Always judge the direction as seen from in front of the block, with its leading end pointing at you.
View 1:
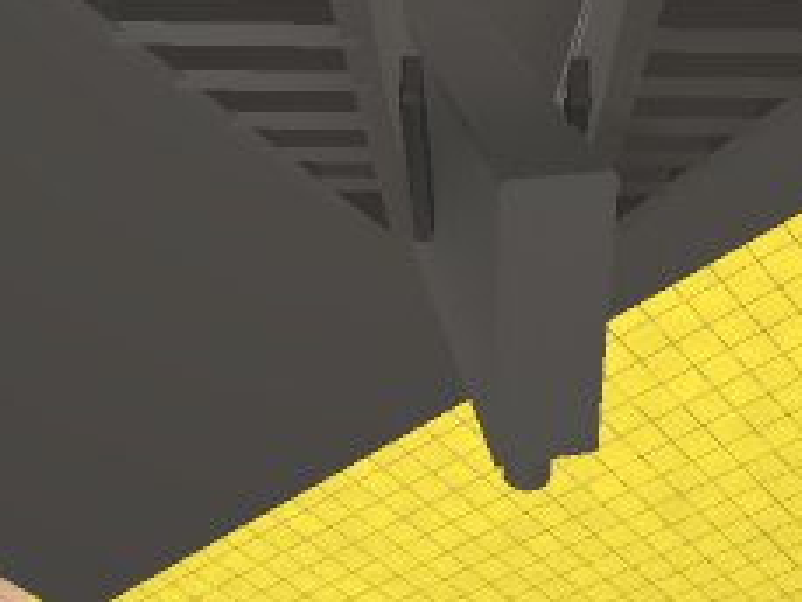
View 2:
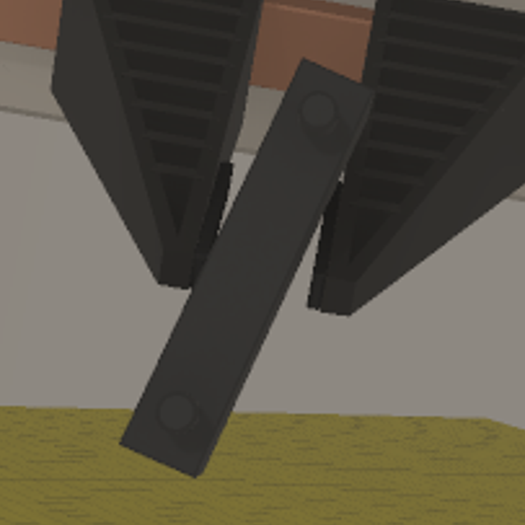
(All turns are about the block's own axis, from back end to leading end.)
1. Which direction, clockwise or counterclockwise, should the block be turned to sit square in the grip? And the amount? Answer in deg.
counterclockwise, 14.4°

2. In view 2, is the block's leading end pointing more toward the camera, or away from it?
toward
